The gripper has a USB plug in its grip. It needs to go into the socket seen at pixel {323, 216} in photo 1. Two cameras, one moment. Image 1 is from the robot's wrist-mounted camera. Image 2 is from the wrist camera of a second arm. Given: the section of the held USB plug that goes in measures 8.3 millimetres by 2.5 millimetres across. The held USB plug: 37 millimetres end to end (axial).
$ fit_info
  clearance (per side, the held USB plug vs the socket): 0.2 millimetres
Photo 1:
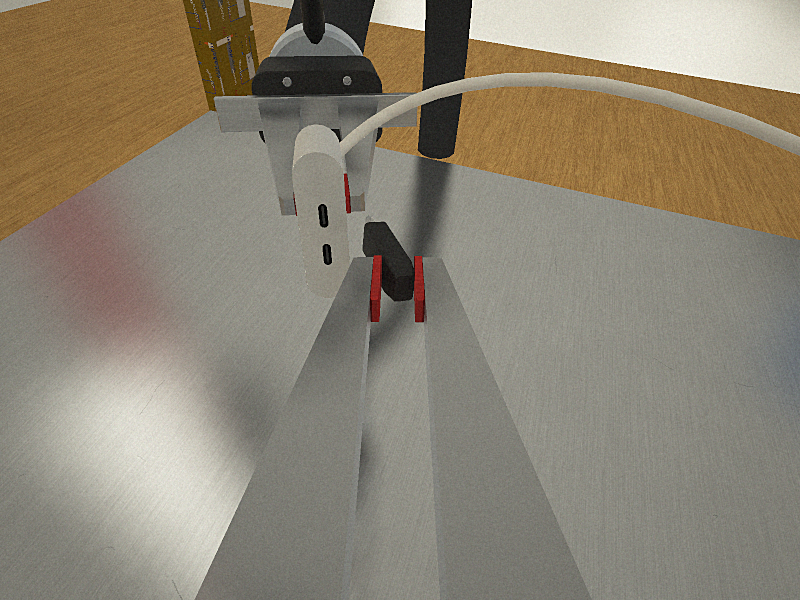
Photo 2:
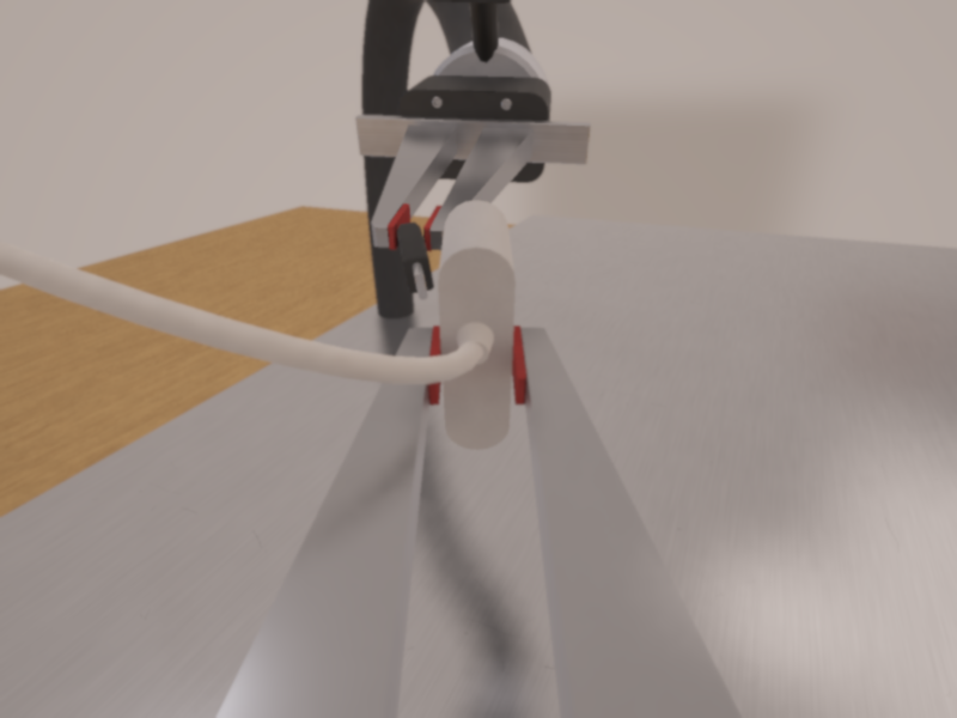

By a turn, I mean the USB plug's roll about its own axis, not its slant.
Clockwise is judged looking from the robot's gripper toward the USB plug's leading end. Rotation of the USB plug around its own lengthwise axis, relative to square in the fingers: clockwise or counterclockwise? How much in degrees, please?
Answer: clockwise, 7°
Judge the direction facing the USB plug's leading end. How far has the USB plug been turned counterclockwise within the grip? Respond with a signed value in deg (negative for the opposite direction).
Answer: 7
